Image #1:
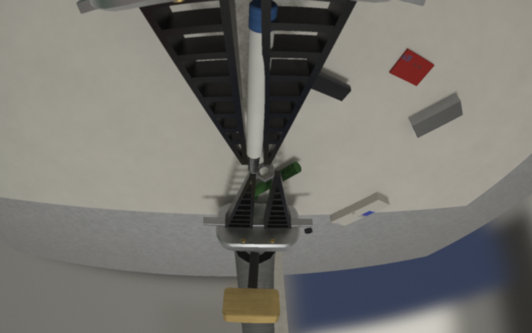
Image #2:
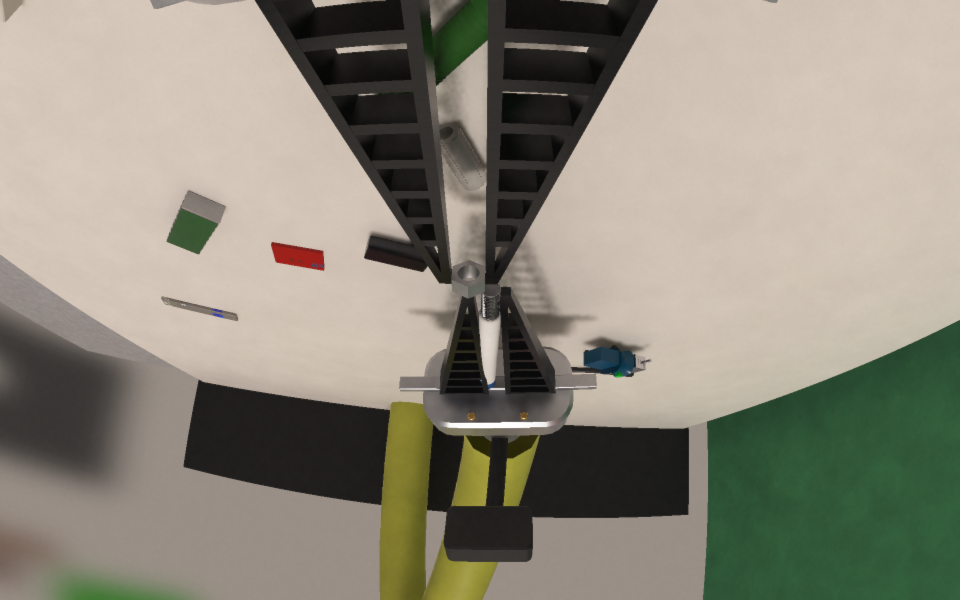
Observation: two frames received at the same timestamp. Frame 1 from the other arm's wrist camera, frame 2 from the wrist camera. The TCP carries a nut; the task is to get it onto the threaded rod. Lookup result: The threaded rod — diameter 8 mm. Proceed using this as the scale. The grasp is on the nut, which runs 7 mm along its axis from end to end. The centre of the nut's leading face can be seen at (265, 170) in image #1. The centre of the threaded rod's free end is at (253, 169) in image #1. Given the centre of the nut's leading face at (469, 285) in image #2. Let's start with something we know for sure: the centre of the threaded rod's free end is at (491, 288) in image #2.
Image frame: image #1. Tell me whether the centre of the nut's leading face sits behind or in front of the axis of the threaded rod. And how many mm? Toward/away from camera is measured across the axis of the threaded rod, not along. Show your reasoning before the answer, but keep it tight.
Image #1: leading end at (265, 170), threaded rod at (253, 169)
Image #2: leading end at (469, 285), threaded rod at (491, 288)
Let g be the gap along the axis, d the offset away from image #1's camera, and s the offset to the right in image #1
s ≈ 8.7 mm
In image #1 it looks 0.6 mm out along the axis: 0.48 g - 0.88 d + 0.04 s = 0.6
In image #2 it looks 0.9 mm out along the axis: 0.48 g + 0.87 d - 0.09 s = 0.9
Solving: g = 2.0 mm, d = 0.8 mm
Answer: Behind, 0.8 mm
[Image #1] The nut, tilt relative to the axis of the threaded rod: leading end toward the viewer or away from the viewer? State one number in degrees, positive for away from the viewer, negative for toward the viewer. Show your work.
Leading end at (265, 170)
10 mm back along its center line: (264, 173)
If it were straight, that would be at (264, 176)
The difference has a component of 3.0 px away from the viewer
At about 1.17 px/mm, that's 3.0 / 1.17 = 2.6 mm
Its tail end leans asin(2.6 / 10) = 15° that way, so its leading end points toward the viewer
Answer: -15
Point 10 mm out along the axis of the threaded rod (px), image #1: (253, 175)
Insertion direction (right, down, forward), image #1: [0.07, -0.48, -0.87]
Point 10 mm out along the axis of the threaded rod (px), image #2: (491, 275)
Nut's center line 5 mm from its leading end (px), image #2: (468, 276)
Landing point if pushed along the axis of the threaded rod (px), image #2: (469, 287)
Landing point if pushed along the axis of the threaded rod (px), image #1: (265, 169)
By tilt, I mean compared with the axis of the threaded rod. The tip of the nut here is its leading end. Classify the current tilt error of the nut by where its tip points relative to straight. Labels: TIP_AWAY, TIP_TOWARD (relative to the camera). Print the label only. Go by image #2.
TIP_TOWARD
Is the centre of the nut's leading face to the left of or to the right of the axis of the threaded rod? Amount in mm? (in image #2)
Left, 8.7 mm
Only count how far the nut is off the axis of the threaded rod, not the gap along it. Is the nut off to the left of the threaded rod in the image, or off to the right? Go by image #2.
It's off to the left.
